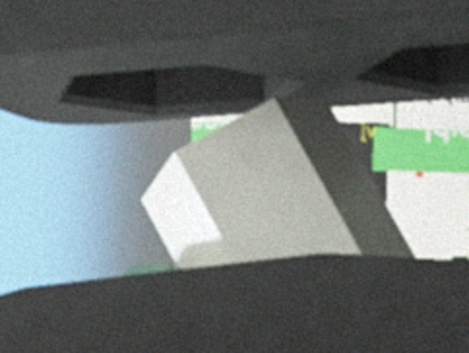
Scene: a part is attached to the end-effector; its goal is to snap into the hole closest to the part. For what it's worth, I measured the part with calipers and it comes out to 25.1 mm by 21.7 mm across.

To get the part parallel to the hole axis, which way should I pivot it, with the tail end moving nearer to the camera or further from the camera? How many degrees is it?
9° further

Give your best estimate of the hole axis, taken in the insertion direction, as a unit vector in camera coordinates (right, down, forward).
[-0.03, -1.00, 0.03]

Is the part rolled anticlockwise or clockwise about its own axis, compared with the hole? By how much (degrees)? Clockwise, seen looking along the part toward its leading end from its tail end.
12° clockwise

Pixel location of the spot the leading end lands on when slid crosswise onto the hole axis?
(179, 151)

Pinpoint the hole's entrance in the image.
(178, 92)

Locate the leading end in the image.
(234, 149)

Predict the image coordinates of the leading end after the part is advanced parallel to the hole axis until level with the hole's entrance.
(232, 90)

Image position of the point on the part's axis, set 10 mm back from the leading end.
(274, 221)

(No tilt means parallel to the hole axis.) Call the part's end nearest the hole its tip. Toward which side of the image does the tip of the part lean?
Left

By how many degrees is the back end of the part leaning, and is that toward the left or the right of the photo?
26°, toward the right.

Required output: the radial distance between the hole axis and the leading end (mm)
6.6
